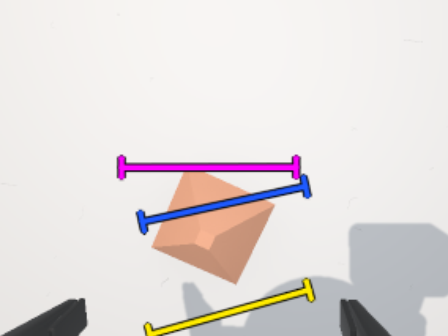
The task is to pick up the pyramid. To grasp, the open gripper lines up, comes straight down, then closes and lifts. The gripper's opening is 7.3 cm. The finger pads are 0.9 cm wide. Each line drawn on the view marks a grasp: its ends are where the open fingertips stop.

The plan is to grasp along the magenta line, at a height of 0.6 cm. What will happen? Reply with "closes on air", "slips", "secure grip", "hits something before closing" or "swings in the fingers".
closes on air
